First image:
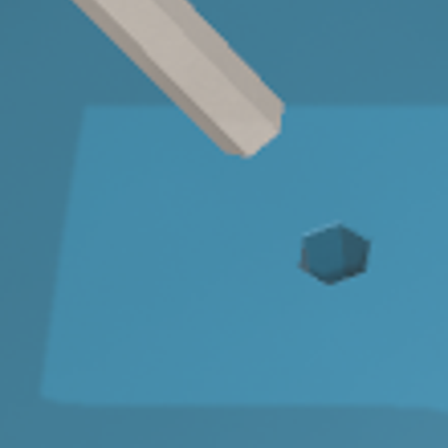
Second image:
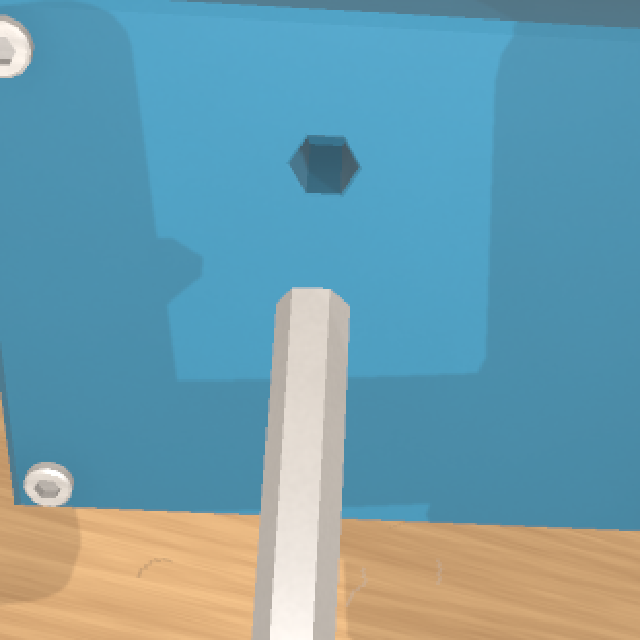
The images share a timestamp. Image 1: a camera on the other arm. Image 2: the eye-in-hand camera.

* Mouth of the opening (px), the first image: (334, 252)
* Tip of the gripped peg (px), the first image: (253, 128)
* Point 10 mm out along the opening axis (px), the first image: (327, 195)
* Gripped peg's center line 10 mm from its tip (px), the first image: (196, 68)
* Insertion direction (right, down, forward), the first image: [0.01, 0.62, 0.79]
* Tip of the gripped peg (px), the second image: (312, 305)
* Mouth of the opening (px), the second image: (323, 166)
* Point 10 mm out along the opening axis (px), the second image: (321, 205)
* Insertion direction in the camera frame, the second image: [-0.01, -0.57, 0.82]
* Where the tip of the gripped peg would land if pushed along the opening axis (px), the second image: (318, 220)
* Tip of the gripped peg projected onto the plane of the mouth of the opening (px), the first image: (271, 245)
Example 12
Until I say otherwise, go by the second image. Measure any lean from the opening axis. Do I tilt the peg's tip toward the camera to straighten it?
No.
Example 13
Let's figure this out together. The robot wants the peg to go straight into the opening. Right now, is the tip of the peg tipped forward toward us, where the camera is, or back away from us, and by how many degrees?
Forward toward us, 29 degrees.
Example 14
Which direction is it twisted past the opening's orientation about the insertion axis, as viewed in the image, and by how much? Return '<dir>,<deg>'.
counterclockwise,3
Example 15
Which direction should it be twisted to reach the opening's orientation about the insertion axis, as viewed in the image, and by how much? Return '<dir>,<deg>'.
clockwise,3
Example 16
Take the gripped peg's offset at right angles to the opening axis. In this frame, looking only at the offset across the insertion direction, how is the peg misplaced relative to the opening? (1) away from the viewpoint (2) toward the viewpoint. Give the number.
1
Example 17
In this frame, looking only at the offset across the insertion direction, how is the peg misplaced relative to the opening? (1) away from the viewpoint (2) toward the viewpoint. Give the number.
1
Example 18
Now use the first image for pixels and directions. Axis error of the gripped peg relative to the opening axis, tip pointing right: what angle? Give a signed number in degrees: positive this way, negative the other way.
28
